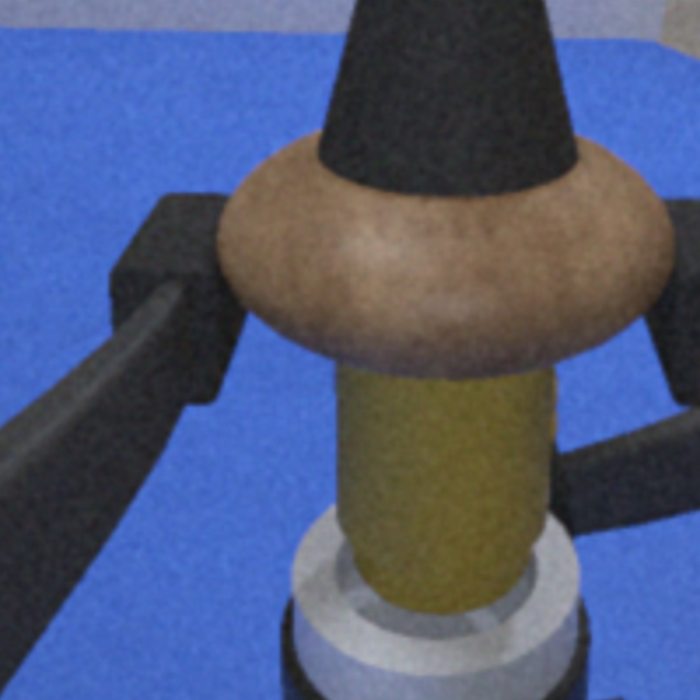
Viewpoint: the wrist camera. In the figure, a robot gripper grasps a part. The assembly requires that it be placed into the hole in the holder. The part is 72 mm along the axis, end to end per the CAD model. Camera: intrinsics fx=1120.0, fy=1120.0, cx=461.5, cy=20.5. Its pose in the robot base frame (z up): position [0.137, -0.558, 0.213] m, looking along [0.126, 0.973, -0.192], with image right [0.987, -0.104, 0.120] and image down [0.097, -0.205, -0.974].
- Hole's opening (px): (436, 562)
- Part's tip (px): (441, 552)
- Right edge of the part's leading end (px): (526, 553)
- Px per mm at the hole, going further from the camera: 6.4
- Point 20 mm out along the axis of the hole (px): (438, 397)
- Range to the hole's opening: 13.6 cm
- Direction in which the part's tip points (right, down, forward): [-0.02, 0.98, 0.22]
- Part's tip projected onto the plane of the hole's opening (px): (441, 561)
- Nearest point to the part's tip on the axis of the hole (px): (436, 554)

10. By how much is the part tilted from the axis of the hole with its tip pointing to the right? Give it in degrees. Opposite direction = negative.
-0.2

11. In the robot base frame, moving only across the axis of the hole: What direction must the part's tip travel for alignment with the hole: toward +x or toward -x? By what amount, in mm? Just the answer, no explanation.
-x, 0.5 mm

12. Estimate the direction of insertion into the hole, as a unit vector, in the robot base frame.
[0.11, 0.02, -0.99]

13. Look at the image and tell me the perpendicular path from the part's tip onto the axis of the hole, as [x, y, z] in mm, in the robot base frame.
[-0.5, -0.2, -0.1]

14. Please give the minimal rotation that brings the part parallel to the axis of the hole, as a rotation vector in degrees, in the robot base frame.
[0, 0, 0]

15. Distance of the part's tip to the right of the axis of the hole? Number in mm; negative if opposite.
0.5
